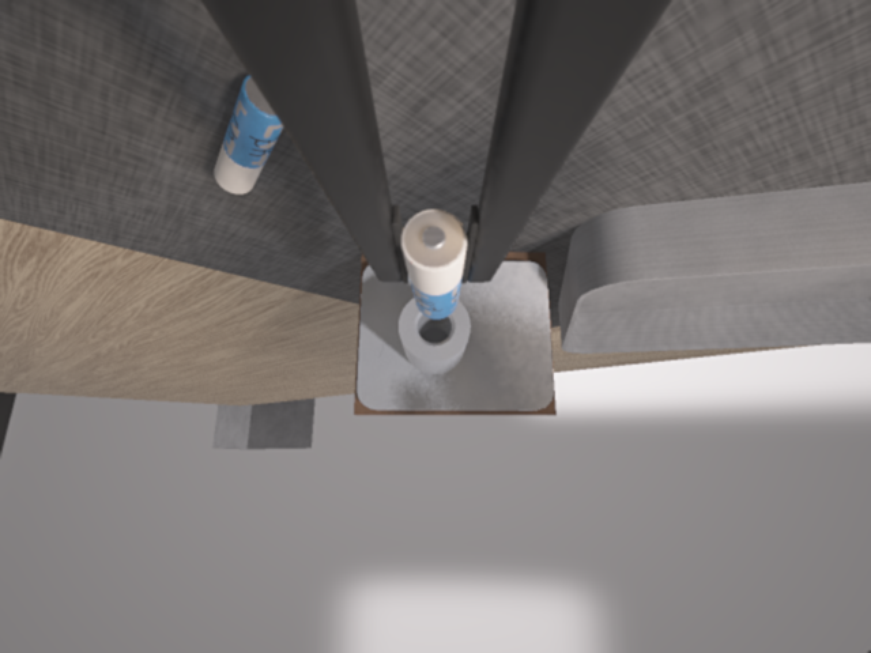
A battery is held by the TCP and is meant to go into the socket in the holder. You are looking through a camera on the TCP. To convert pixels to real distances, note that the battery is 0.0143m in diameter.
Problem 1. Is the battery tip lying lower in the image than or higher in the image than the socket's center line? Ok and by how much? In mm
3.5 mm lower
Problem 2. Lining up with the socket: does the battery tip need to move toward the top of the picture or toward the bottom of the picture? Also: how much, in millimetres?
3.5 mm up
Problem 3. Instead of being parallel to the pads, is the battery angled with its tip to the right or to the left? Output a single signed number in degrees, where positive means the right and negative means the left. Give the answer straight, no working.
+1
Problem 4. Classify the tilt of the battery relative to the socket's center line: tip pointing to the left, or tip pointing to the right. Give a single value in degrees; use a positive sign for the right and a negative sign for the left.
+1
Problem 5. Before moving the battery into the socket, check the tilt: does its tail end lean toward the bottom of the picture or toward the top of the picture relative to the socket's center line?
down
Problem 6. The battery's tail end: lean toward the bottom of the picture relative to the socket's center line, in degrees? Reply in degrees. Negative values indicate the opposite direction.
+4
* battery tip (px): [436, 298]
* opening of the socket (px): [434, 325]
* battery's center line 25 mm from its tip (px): [435, 274]
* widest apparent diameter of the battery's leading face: 43 px
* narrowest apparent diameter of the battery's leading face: 41 px
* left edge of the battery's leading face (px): [415, 298]
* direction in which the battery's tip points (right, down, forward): [0.01, 0.19, 0.98]
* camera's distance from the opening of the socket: 18.8 cm
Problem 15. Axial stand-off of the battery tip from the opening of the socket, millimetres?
Unclear when looking along the axis: probably 37 to 57 mm. A side view would settle it.
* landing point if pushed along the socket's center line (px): [436, 333]
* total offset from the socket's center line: 3.5 mm
